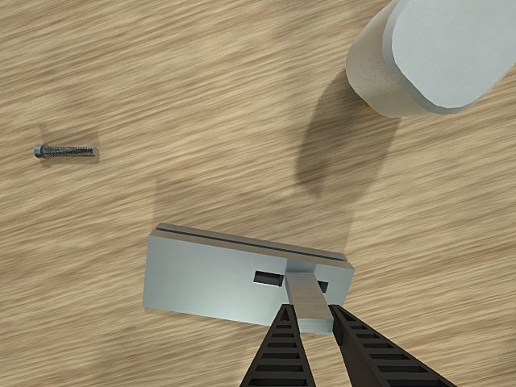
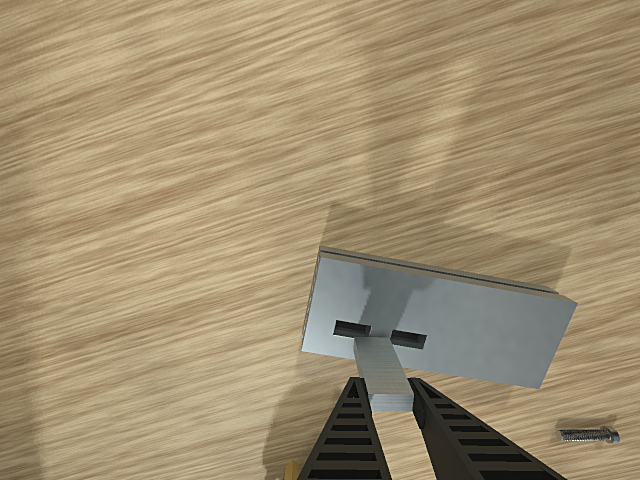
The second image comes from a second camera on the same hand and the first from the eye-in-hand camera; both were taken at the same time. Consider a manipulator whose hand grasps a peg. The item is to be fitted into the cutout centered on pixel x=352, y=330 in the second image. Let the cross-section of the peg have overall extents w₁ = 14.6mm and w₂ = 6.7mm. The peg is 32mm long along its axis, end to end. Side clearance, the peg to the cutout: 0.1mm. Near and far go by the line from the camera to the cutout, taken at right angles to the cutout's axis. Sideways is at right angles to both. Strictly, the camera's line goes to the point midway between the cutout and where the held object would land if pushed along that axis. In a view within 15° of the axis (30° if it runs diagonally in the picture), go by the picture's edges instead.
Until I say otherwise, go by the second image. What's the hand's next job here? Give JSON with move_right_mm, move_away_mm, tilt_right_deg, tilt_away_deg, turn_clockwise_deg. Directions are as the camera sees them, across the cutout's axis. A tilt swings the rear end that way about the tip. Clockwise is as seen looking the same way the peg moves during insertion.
{"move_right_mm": -6.0, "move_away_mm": -7.7, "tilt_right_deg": 0, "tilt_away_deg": 0, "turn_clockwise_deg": 10}
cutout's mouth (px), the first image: (313, 286)
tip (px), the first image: (299, 278)
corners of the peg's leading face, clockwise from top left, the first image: (285, 272), (313, 272), (312, 283), (284, 283)
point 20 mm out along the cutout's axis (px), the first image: (323, 313)
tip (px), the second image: (371, 344)
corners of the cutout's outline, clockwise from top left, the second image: (336, 320), (371, 326), (367, 340), (333, 335)
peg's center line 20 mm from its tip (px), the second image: (381, 376)
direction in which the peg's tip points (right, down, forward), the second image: [-0.01, -0.26, 0.97]
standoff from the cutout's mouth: 1.2 mm
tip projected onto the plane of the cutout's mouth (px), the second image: (370, 342)
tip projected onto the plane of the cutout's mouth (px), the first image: (298, 276)
